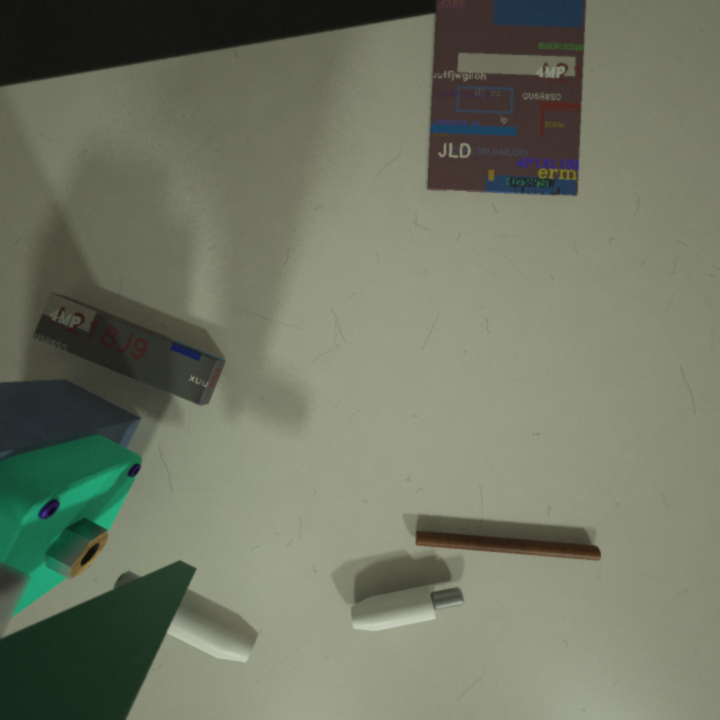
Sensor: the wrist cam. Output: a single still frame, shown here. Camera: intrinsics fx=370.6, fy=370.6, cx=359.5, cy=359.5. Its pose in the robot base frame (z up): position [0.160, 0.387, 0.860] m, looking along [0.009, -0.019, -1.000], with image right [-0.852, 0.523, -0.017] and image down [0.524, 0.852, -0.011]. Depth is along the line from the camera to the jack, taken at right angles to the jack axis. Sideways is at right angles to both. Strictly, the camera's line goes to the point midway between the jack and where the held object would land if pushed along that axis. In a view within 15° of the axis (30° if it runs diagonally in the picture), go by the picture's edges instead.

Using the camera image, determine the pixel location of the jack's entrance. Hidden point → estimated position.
[90, 554]
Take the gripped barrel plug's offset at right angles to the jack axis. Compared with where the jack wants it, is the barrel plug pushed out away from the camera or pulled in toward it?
Pulled in
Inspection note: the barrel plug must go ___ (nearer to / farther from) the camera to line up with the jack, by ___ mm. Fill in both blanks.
Farther from, 1 mm
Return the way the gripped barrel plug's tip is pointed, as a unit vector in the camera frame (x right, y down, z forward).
[-0.89, -0.45, 0.00]
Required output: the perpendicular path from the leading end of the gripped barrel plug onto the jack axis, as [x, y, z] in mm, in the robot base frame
[-0.6, -0.3, -2.4]
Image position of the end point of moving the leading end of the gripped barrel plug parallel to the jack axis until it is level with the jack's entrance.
[82, 561]
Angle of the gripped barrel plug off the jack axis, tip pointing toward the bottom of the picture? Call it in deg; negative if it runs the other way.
+1
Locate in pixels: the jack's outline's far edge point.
[93, 555]
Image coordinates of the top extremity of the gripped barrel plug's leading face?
[124, 572]
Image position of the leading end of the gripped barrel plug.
[118, 580]
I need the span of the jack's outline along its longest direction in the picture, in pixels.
29 px
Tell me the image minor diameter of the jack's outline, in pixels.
7 px
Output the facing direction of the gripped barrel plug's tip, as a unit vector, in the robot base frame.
[0.53, -0.85, 0.02]
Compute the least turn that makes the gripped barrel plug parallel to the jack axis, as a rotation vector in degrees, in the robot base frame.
[1, 1, 0]
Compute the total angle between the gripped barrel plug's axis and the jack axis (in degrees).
1°
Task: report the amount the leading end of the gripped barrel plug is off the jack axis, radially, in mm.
2 mm
